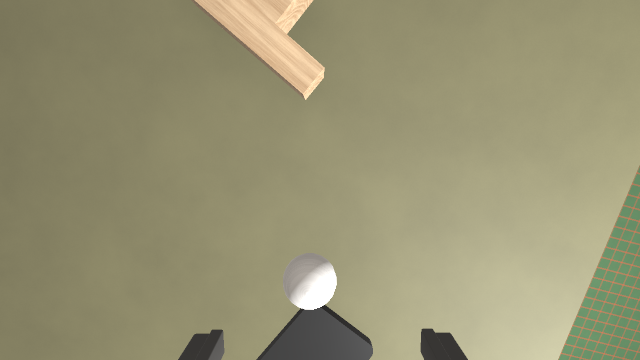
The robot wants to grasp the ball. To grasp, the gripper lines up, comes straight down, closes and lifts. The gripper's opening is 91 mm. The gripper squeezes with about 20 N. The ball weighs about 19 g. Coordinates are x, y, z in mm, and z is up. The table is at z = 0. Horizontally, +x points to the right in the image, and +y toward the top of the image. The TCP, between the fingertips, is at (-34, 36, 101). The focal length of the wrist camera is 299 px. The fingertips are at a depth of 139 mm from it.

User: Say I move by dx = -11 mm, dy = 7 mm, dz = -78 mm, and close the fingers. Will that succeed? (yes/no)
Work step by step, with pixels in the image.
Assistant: Open fingertips: (243, 258) and (370, 257)
Their height above the table: 24 mm
Way in: clear.
The fingers overlap it by 9 mm from their tips.
They meet a corner or a slope.
That's too steep for friction to hold.
Answer: no

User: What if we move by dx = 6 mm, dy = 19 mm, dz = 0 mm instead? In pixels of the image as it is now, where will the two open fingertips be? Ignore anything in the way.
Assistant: (235, 303) and (435, 302)
